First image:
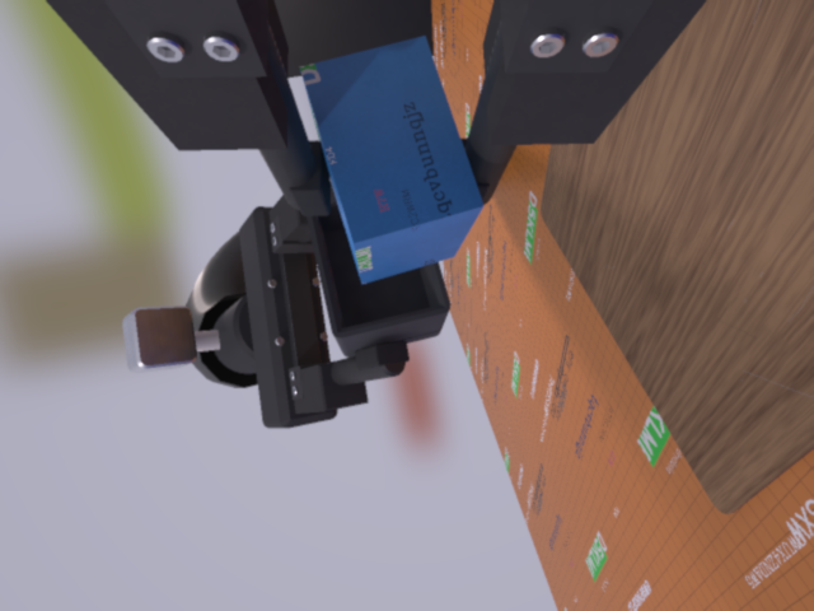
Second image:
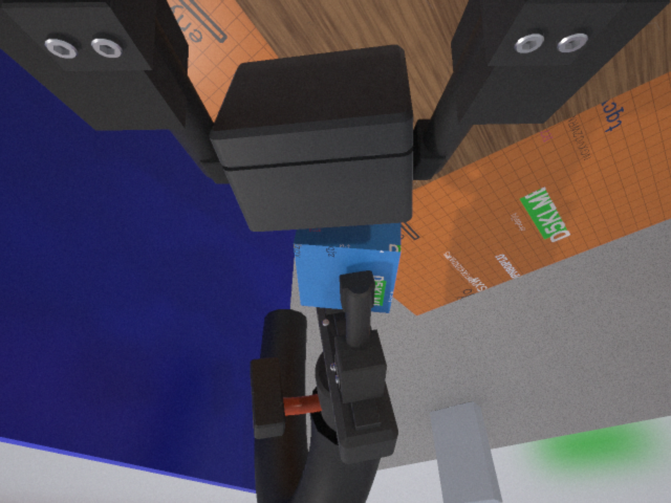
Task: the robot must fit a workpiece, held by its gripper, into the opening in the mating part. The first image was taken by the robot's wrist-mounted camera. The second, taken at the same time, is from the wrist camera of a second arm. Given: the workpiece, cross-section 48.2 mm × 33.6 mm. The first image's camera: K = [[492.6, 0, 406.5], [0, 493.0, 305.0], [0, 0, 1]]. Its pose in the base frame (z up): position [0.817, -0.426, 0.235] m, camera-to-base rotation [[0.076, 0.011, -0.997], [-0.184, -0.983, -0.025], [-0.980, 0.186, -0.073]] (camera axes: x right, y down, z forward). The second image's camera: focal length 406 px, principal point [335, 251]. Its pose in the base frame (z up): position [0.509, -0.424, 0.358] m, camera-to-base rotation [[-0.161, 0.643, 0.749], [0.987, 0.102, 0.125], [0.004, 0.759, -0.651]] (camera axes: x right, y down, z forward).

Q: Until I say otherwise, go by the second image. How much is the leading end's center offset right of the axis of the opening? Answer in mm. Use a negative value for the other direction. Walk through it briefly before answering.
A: Leading end at [349, 221], opening at [331, 184]
Gap along the axis ≈ 28.9 mm
Pushed straight in, it lands at [341, 173]
Its miss has a component of 12.5 px right
Scale that way ≈ 2.41 px/mm
Offset = 12.5 / 2.41 = 5.2 mm
Final answer: 5.2
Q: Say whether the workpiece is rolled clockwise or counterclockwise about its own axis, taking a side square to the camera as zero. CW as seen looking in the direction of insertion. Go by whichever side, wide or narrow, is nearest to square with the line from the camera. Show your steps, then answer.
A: Across its leading end, its midline runs from [299, 217] to [400, 224]
Square to the camera, that would run from [298, 219] to [400, 222]
So it's rolled about 3° counterclockwise
Final answer: counterclockwise
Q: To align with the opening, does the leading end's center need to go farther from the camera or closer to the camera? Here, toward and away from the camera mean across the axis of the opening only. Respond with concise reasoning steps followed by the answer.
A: The second image: leading end at [349, 221], opening at [331, 184]
The first image: leading end at [388, 206], opening at [375, 252]
Let g be the gap along the axis, d the offset away from the second image's camera, and s the offset to the right in the second image
s ≈ 5.2 mm
In the second image it looks 18.4 mm out along the axis: 0.77 g - 0.64 d + 0.01 s = 18.4
In the first image it looks 6.0 mm across the axis (right is positive): 1.0 d + 0.01 s = 6.0
Solving: g = 28.8 mm, d = 5.9 mm
Final answer: closer
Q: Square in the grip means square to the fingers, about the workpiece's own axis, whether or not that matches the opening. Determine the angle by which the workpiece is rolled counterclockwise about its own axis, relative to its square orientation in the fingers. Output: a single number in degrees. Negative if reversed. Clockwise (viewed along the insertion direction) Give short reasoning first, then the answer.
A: Across its leading end, its midline runs from [299, 217] to [400, 224]
Square in the fingers, that would run from [298, 227] to [399, 215]
So it's rolled about 16° counterclockwise
Final answer: 16
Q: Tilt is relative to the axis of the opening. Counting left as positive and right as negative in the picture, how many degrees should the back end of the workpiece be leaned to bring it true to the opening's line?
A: -8°
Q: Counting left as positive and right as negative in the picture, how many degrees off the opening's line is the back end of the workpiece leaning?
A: 8°
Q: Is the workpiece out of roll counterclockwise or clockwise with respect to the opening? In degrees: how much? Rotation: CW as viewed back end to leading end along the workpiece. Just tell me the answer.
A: counterclockwise, 3°
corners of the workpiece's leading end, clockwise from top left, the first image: [323, 157], [413, 132], [454, 257], [362, 284]
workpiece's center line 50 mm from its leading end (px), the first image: [390, 137]
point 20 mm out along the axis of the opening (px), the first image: [373, 231]
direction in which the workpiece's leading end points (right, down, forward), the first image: [-0.05, 0.15, 0.99]
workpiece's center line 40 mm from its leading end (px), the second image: [347, 272]
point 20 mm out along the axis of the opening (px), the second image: [337, 218]
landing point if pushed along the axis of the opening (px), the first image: [388, 240]
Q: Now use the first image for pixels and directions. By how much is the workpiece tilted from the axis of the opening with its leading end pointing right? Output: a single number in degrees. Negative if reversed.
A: -1
